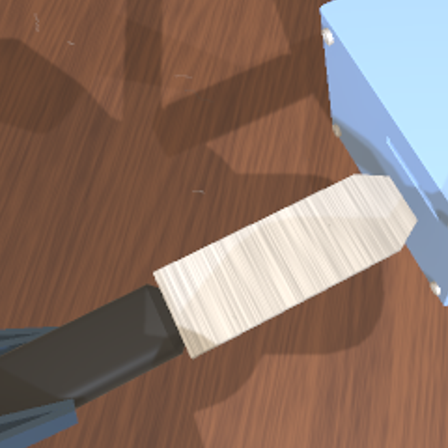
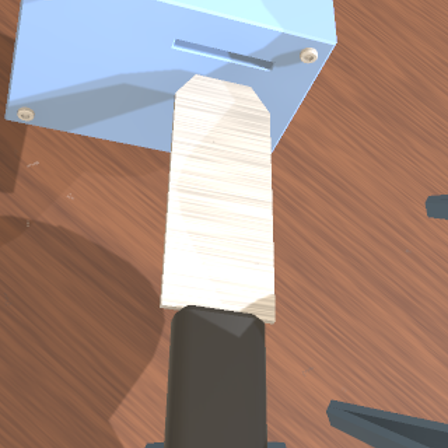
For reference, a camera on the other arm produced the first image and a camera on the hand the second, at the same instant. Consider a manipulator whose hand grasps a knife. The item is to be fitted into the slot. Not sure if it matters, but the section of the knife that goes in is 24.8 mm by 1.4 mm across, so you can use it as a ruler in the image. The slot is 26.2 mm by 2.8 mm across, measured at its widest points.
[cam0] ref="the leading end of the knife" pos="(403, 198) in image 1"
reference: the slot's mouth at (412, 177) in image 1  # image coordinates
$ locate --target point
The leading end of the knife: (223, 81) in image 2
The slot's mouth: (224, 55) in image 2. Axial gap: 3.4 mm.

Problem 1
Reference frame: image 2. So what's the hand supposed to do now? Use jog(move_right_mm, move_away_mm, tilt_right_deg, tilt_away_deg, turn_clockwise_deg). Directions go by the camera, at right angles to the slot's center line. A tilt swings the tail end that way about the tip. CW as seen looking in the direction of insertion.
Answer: jog(0.1, -6.0, 0, 0, 0)
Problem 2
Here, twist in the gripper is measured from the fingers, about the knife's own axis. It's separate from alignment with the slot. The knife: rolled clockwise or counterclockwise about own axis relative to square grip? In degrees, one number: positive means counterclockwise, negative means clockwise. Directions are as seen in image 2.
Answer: -18
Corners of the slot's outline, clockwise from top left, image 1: (387, 137), (439, 215), (438, 220), (387, 142)
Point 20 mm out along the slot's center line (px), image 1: (344, 211)
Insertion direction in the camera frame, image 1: [0.87, -0.45, 0.18]
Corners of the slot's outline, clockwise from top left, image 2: (175, 39), (274, 63), (270, 70), (173, 47)
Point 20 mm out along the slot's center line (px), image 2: (223, 115)
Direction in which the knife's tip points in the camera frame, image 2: [-0.01, -0.81, 0.59]
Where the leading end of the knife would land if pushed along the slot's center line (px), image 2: (223, 72)
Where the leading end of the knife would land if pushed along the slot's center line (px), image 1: (414, 192)
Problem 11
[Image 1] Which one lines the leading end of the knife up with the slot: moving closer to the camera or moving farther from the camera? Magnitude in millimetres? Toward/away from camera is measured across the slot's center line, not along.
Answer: Closer, 5 mm
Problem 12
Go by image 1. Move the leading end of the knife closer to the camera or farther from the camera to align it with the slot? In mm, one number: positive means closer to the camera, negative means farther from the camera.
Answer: 5
